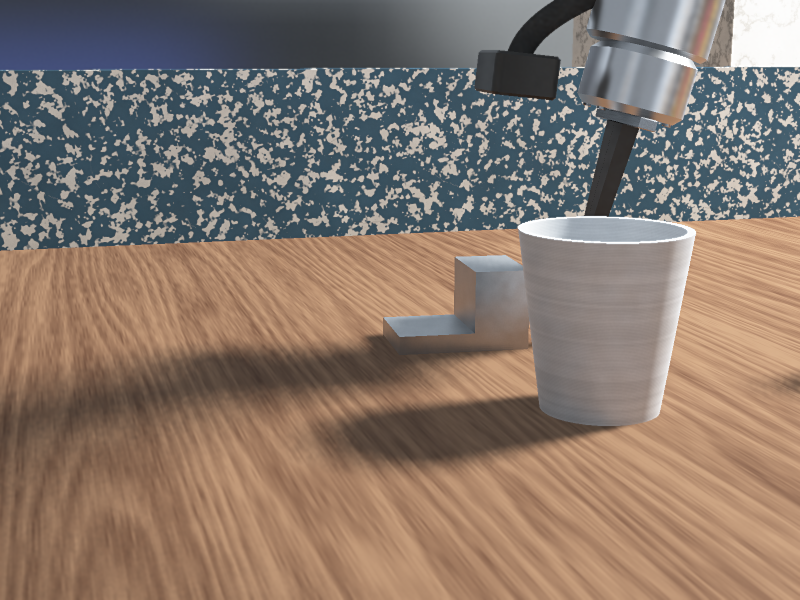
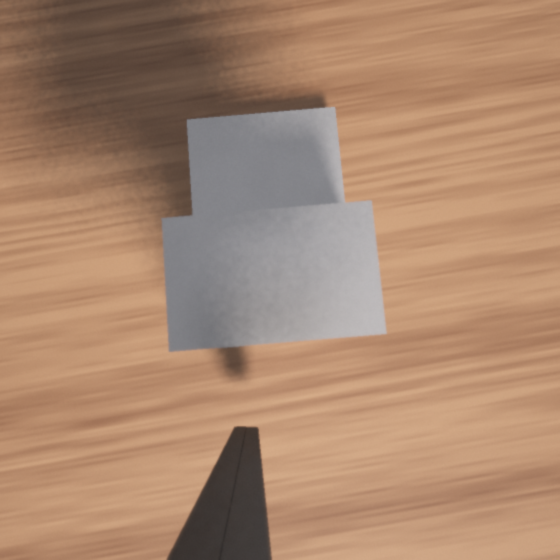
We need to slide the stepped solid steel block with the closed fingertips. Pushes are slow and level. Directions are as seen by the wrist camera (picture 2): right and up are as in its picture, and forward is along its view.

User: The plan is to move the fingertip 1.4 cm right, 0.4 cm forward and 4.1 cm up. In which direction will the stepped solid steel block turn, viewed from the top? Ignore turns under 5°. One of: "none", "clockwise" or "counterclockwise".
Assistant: counterclockwise

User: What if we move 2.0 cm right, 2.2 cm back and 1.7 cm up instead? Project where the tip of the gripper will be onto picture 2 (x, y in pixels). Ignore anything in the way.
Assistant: [325, 397]

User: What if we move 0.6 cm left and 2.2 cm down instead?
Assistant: [227, 512]

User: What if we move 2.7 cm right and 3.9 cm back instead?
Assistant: [373, 512]

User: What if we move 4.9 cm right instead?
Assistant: [415, 434]
